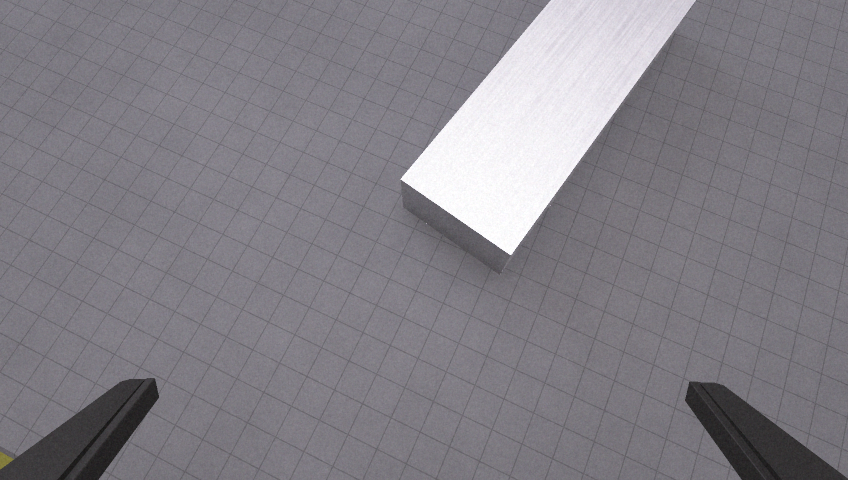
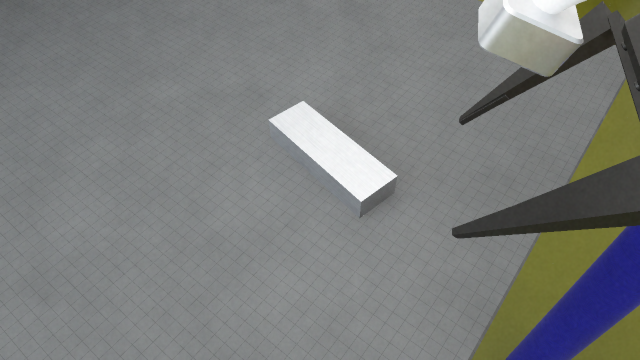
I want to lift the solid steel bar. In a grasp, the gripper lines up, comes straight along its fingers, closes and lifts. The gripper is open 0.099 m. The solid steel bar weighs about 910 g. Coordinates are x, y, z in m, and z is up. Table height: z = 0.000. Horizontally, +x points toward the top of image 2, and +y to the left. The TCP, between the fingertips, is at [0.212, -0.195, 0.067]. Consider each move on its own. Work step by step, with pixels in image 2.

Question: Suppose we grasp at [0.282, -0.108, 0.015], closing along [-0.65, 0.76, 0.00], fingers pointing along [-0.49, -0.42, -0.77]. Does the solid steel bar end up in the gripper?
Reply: Open fingertips: [286, 180] and [369, 125]
Their height above the table: 0.015 m
Way in: clear.
The fingers overlap it by 0.012 m from their tips.
Width at the pads: 0.040 m
Once gripped, the pads press on it head-on.
Weight: about 910 g
Center of mass: [329, 155]
The pads can hold that.
Answer: Yes

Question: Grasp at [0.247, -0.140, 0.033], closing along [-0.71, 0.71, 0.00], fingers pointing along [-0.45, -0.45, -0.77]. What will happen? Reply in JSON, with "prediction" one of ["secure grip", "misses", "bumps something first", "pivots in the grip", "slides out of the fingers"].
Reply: Open fingertips: [327, 202] and [408, 136]
Their height above the table: 0.033 m
Way in: clear.
Between the pads: nothing. They close 0.011 m short of it.
Answer: {"prediction": "misses"}

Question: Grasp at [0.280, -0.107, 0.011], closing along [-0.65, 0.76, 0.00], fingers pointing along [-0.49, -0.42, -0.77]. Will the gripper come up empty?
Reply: Open fingertips: [285, 184] and [368, 129]
Their height above the table: 0.011 m
Way in: clear.
The fingers overlap it by 0.017 m from their tips.
Width at the pads: 0.040 m
Once gripped, the pads press on it head-on.
Weight: about 910 g
Center of mass: [329, 155]
The pads can hold that.
Answer: No.

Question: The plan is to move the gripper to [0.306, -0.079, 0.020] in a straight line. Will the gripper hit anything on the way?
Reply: Path of the gripper's tip: [457, 171] to [298, 128]
Height above the table: 0.067 m to 0.020 m
Nothing is in the way.
Answer: No

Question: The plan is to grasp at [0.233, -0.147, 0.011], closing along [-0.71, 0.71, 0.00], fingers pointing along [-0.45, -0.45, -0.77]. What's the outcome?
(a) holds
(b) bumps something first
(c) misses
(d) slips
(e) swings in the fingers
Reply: Open fingertips: [337, 233] and [415, 165]
Their height above the table: 0.011 m
Way in: clear.
The fingers overlap it by 0.017 m from their tips.
Width at the pads: 0.041 m
Once gripped, the pads press on it head-on.
Weight: about 910 g
Center of mass: [329, 155]
That's more twist than the pads can resist.
Answer: e
